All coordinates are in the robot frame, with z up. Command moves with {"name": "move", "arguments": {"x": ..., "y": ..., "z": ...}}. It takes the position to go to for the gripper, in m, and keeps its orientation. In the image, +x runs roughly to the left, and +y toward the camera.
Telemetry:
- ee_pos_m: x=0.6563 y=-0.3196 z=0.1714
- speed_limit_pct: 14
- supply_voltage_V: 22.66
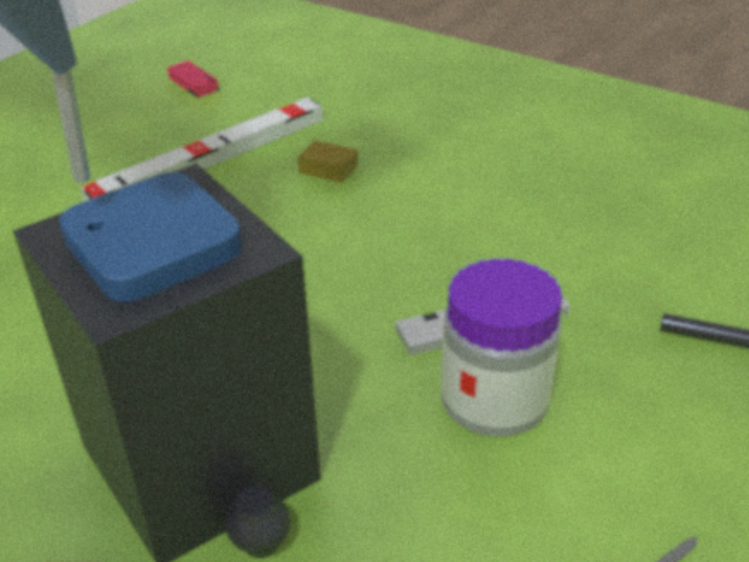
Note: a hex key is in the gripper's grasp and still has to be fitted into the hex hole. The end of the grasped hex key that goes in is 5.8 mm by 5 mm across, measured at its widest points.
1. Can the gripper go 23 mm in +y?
{"name": "move", "arguments": {"x": 0.6563, "y": -0.2966, "z": 0.1714}}
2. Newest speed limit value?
14%
